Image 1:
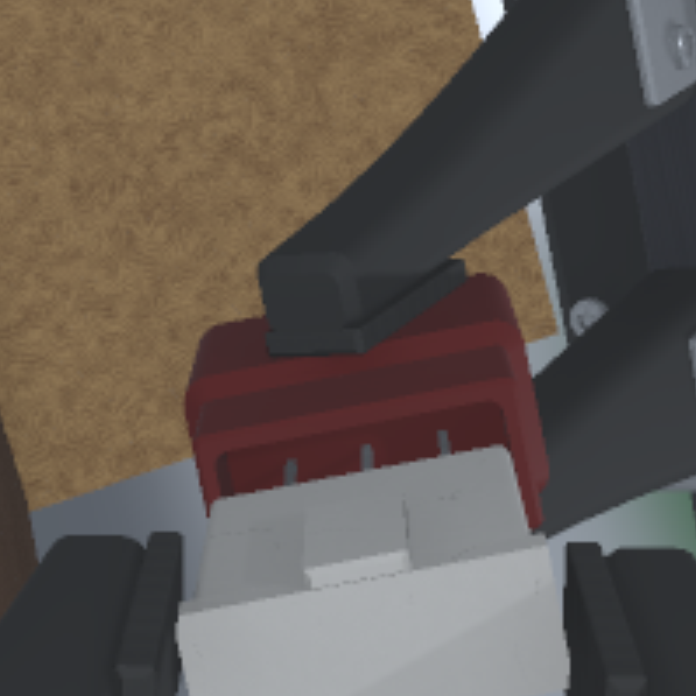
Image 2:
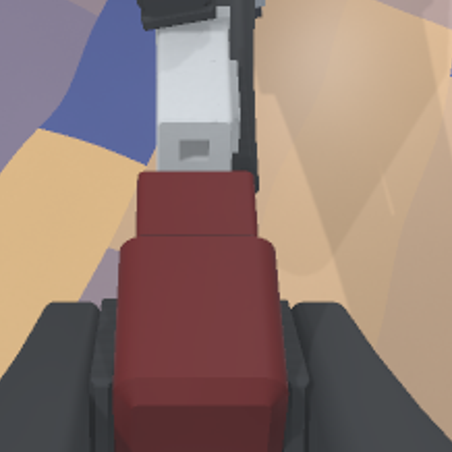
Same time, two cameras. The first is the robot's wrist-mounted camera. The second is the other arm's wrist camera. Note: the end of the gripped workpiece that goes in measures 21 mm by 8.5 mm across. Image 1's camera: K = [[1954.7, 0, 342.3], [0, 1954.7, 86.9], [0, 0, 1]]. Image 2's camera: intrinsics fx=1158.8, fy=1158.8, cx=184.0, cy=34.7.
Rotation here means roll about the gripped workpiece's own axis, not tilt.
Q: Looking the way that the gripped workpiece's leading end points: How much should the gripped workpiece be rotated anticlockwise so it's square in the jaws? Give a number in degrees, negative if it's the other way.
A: -13
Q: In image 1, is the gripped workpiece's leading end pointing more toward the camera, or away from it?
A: Away
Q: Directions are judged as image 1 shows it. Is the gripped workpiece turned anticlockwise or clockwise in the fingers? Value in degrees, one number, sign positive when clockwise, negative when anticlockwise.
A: -13
